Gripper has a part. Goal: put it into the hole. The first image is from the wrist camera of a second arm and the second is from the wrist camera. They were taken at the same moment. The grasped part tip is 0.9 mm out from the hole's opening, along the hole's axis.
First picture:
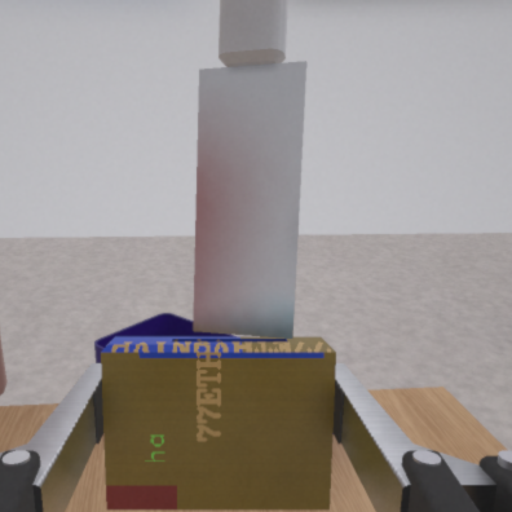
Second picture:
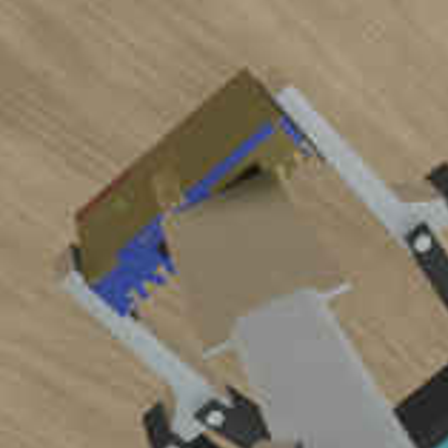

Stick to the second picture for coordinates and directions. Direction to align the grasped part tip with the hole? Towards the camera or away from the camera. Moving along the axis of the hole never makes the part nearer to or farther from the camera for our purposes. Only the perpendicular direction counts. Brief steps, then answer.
The second picture: tip at [215, 195], hole at [209, 211]
The first picture: tip at [241, 334], hole at [229, 340]
Let g be the gap along the axis, d the offset away from the second picture's camera, and s the offset to the right in the second picture
s ≈ 2.5 mm
In the second picture it looks -2.8 mm out along the axis: 0.39 g + 0.92 d - 0.01 s = -2.8
In the first picture it looks 1.5 mm out along the axis: 0.98 g - 0.21 d - 0.06 s = 1.5
Solving: g = 1.0 mm, d = -3.4 mm
=> Away

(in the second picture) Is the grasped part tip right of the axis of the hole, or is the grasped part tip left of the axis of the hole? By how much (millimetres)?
Right, 2.5 mm

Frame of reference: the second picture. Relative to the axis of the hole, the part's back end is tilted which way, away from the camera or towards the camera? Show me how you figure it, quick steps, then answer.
If it were straight, the part would be seen about 23° from end-on
It's seen about 20° from end-on
Its back end leans 23 - 20 = 3° towards the camera, so its tip points away from the camera
=> Towards

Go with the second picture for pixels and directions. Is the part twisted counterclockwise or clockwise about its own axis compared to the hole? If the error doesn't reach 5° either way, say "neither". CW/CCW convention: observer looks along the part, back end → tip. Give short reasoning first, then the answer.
Across its tip, its midline runs from [159, 222] to [269, 169]
Matched to the hole, that would run from [169, 235] to [260, 156]
So it's rolled about 17° clockwise
=> Clockwise
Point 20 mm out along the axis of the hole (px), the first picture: [229, 265]
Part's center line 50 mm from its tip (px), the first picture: [248, 145]
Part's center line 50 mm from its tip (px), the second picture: [256, 277]
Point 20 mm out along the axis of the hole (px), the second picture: [224, 245]
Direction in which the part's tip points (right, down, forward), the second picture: [-0.28, -0.37, 0.89]
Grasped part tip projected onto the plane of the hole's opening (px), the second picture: [214, 194]
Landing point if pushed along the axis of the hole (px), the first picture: [241, 338]
